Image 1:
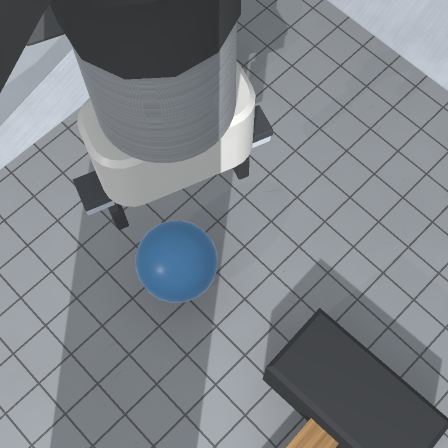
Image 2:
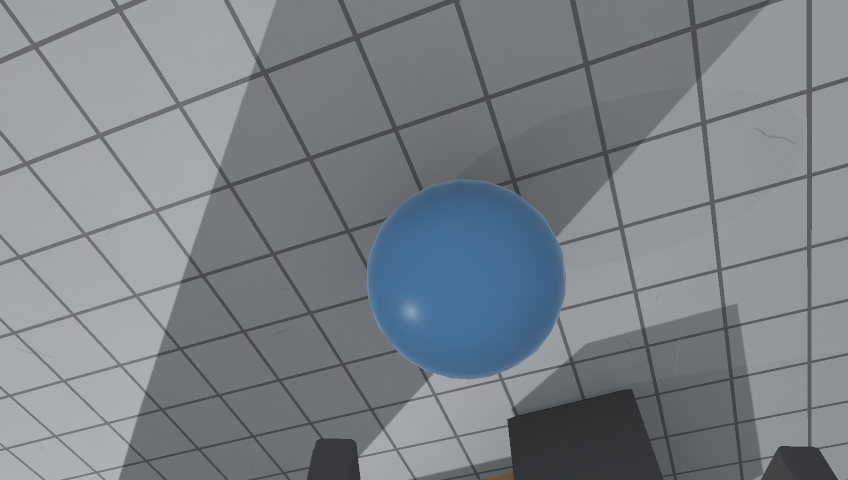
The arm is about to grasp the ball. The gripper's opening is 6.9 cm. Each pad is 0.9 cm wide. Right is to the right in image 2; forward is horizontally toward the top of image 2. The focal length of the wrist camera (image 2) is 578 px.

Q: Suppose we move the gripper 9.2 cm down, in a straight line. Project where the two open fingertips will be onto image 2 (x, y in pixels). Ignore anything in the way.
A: [395, 194] and [623, 195]

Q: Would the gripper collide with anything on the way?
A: Yes.

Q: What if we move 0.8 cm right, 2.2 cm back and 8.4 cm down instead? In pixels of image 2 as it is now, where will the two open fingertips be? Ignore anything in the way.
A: [419, 268] and [642, 270]
